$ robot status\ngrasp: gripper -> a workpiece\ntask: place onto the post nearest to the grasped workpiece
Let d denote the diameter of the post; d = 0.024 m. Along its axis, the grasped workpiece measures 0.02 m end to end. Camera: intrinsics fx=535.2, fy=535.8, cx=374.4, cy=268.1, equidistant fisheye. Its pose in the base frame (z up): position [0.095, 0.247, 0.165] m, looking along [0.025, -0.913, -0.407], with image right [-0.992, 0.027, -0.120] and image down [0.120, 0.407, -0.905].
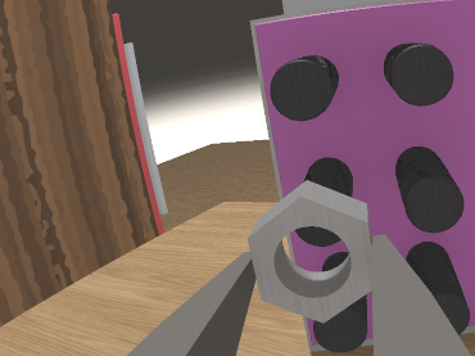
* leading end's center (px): (317,240)
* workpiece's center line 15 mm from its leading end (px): (313,256)
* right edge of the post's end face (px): (348,225)
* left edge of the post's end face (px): (293,214)
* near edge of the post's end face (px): (326,193)
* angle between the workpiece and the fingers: 0.4 degrees
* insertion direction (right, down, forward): [-0.03, -0.41, 0.91]
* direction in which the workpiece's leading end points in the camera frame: [-0.03, -0.41, 0.91]
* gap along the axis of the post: 21.3 mm
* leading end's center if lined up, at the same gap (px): (316,239)
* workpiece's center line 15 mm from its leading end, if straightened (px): (313,256)
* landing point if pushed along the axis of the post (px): (321,220)

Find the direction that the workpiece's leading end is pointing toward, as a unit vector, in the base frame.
[0.00, -1.00, 0.00]

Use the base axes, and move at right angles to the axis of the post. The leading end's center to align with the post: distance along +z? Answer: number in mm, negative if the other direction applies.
0.3

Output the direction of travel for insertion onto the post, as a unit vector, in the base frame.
[0.00, -1.00, 0.00]

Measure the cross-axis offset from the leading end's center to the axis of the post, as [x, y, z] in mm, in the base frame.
[0.0, 0.0, 0.3]
